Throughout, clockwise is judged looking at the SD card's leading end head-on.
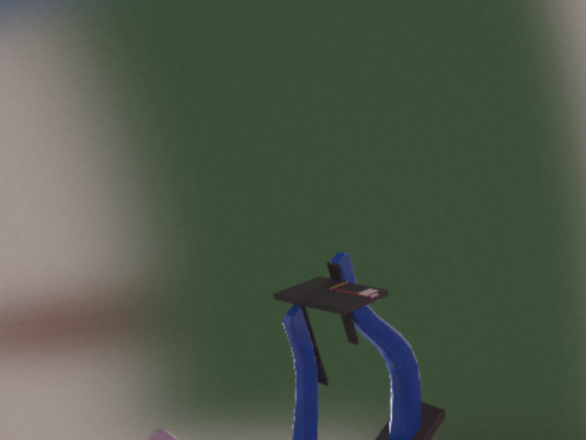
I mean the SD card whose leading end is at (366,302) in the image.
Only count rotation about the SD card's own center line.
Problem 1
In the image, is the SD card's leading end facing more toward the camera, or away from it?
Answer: toward
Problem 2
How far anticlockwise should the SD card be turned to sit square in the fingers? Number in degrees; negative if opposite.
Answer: 26
